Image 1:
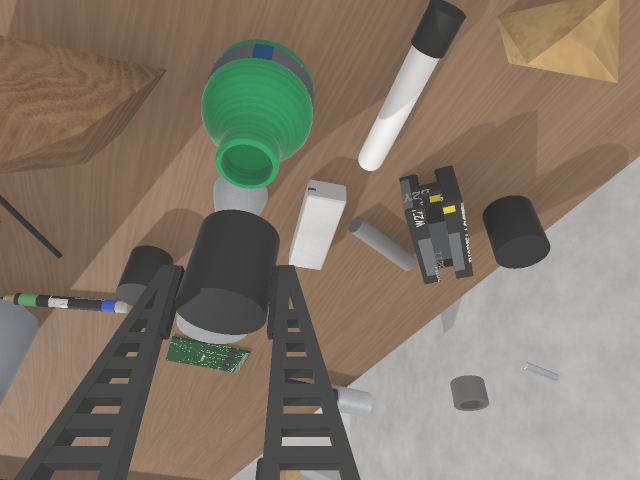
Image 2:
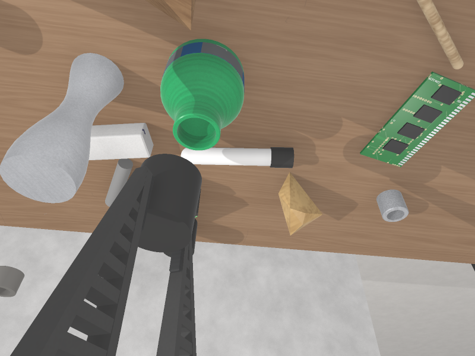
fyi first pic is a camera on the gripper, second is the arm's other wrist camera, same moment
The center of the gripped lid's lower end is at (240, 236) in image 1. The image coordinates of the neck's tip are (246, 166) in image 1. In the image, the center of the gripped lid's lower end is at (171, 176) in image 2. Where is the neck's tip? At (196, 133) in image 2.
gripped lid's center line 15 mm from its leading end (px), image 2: (163, 204)
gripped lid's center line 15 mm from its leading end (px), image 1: (230, 274)
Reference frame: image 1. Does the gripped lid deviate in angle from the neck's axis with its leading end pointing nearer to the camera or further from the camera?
nearer
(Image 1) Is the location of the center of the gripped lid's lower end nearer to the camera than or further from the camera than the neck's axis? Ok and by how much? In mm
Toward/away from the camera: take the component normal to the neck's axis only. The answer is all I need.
8.4 mm further
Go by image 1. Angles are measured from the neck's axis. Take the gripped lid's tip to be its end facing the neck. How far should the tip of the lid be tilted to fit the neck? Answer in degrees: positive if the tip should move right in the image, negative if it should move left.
-3°
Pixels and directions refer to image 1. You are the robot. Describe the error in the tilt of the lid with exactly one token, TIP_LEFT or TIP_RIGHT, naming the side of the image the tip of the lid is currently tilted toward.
TIP_RIGHT
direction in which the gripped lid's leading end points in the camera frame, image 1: [0.08, -0.77, 0.64]
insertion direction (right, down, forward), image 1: [0.02, -0.75, 0.66]
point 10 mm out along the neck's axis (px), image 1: (242, 185)
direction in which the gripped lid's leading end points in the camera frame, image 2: [0.06, -0.70, 0.71]
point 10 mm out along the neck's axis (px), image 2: (194, 148)
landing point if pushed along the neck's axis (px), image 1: (250, 185)
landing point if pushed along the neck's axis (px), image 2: (179, 137)
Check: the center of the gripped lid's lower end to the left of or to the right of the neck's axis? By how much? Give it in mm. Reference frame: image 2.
7.4 mm left
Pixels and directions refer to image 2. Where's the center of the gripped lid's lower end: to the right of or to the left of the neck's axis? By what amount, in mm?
7.4 mm left
